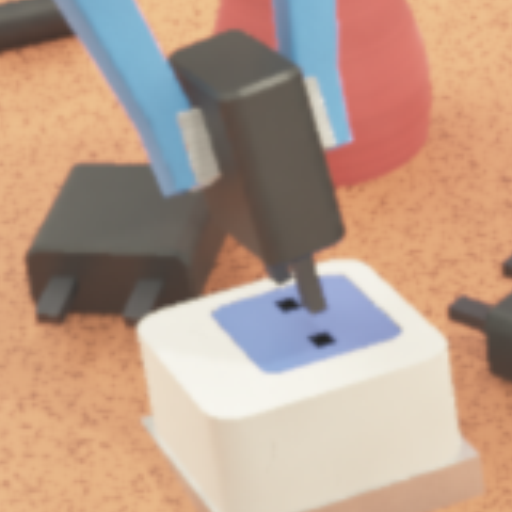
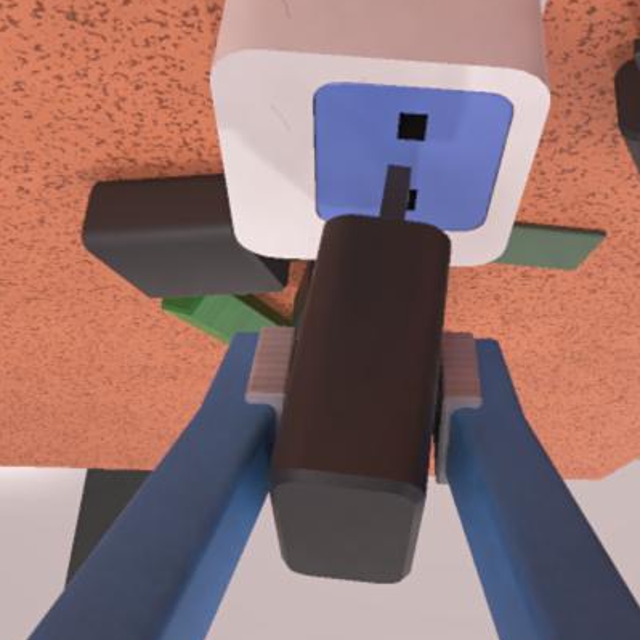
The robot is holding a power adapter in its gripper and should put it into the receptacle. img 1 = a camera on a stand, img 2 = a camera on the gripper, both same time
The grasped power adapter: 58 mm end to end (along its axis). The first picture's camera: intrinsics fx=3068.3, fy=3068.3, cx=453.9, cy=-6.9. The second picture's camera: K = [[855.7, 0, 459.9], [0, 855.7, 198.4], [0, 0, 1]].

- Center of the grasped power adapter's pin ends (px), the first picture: (298, 294)
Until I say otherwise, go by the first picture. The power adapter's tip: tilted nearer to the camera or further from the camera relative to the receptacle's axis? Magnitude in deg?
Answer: Nearer, 1 deg
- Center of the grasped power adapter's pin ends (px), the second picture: (396, 214)
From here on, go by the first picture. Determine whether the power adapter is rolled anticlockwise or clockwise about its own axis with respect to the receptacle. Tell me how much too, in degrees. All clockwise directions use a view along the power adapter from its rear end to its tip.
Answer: Anticlockwise, 1 deg
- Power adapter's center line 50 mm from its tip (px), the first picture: (239, 92)
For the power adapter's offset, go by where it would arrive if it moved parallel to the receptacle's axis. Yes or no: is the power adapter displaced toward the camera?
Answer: Yes
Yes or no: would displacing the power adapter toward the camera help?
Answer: No
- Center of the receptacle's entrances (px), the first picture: (305, 322)
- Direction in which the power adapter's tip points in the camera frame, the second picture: [0.08, -0.77, 0.63]
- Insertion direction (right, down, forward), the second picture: [-0.02, -0.81, 0.58]
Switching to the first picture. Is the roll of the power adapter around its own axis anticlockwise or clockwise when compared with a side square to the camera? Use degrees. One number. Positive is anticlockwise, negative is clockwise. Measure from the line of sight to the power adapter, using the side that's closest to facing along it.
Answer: 15
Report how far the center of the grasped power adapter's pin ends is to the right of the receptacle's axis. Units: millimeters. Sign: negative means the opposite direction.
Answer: -0.6
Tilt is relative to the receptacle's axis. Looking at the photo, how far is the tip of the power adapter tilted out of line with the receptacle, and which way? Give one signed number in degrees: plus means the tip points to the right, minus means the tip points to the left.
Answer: 6°
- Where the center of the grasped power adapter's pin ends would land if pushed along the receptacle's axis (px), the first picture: (303, 329)
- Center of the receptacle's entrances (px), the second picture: (407, 165)
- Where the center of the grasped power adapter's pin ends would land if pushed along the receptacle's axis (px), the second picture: (397, 176)
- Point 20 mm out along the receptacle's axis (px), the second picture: (405, 258)
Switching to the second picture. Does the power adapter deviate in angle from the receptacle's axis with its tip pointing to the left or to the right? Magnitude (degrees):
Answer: Right, 6 deg
